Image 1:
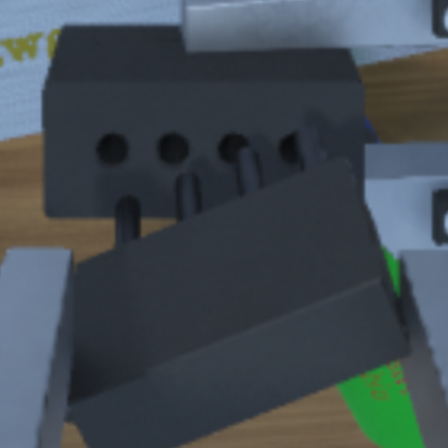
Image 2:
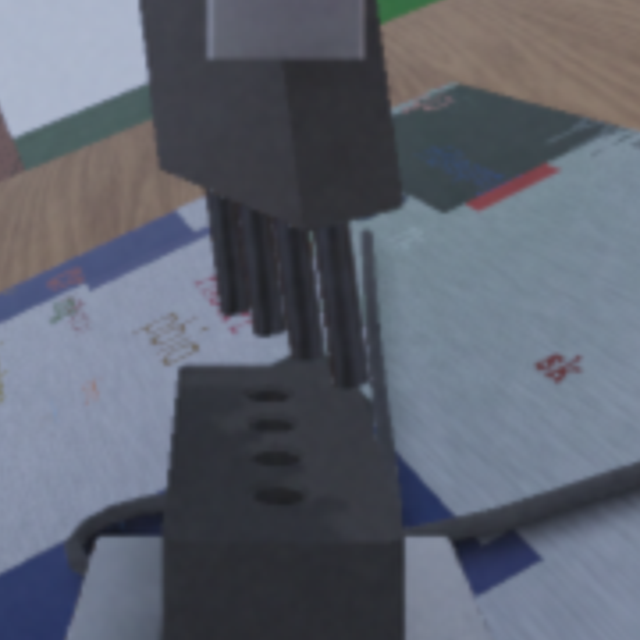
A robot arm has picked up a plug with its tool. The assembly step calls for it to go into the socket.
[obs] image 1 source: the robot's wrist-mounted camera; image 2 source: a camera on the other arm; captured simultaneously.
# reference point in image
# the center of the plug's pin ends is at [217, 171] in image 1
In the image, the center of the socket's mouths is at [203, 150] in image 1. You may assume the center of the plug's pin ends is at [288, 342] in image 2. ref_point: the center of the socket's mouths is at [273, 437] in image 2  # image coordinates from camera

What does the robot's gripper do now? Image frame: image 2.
Swing the plug's back end 7.1 degrees to the right and 2.5 degrees away from the viewer, pivoting on its leading end. Roll it 22.5 degrees clockwise, as seen from its back end. Move the plug 1.4 mm to the left and 1.5 mm away from the viewer. Then push it straight in.

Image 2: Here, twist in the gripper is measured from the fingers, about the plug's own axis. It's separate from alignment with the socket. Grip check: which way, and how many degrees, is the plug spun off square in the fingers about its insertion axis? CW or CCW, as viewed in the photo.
CCW 22.4°

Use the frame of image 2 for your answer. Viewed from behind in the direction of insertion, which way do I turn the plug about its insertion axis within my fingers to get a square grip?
Clockwise
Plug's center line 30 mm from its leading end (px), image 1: [236, 343]
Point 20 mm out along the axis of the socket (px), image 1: [206, 226]
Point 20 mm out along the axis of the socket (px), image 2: [272, 210]
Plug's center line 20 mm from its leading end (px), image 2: [259, 118]
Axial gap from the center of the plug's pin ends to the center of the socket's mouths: 8.7 mm
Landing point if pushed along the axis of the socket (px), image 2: [288, 444]
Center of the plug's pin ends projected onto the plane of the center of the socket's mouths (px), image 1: [215, 141]
